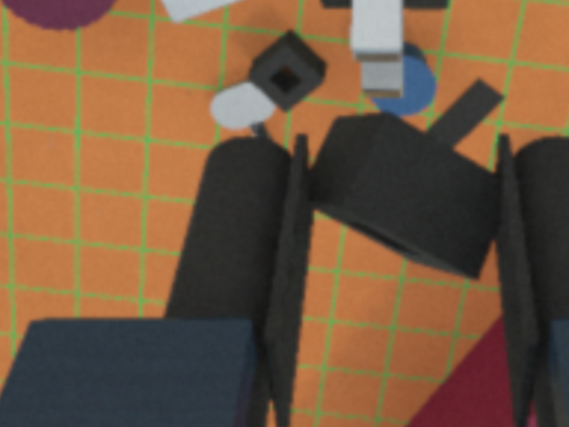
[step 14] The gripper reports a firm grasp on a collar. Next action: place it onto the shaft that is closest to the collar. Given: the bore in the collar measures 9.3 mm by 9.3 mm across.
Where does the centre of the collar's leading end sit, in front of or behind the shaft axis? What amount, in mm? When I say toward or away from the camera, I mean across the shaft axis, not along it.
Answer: Can't tell exactly from this view: somewhere between 11.0 mm in front and 1.0 mm in front. I'd look again from closer, or from another side.
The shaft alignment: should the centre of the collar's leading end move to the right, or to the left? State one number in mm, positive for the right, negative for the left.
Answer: -5.7
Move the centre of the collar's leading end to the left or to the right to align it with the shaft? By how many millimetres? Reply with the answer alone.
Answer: 5.7 mm left
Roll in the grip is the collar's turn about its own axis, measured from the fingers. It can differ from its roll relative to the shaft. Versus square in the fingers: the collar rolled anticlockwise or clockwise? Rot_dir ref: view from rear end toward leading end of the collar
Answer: clockwise
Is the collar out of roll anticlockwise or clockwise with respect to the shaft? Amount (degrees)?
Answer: 25° clockwise
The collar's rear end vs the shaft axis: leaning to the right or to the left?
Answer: left
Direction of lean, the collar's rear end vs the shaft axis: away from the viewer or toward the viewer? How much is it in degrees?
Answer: 4° toward
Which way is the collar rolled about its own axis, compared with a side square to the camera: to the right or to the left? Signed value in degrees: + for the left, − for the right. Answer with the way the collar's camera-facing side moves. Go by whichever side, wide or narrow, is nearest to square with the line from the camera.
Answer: -22
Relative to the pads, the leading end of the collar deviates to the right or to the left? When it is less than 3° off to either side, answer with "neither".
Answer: right
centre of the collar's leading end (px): (420, 148)
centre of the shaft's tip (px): (382, 95)
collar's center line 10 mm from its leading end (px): (391, 215)
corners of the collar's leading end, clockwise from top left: (333, 115), (387, 109), (518, 186), (447, 180)
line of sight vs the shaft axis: 79°
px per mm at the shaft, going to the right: 6.6
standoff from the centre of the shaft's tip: 8.5 mm
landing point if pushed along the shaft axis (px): (420, 89)
